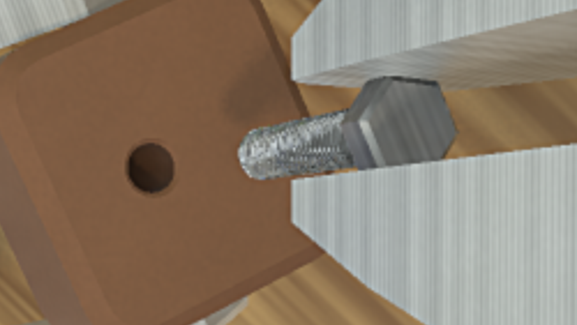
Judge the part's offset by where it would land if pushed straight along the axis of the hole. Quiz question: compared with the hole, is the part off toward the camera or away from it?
Away from it
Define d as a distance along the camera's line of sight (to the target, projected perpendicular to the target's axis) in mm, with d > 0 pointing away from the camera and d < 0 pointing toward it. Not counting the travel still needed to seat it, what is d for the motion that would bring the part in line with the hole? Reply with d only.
-3
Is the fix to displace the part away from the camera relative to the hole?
No
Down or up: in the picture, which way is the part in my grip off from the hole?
down
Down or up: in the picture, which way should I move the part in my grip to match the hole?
up
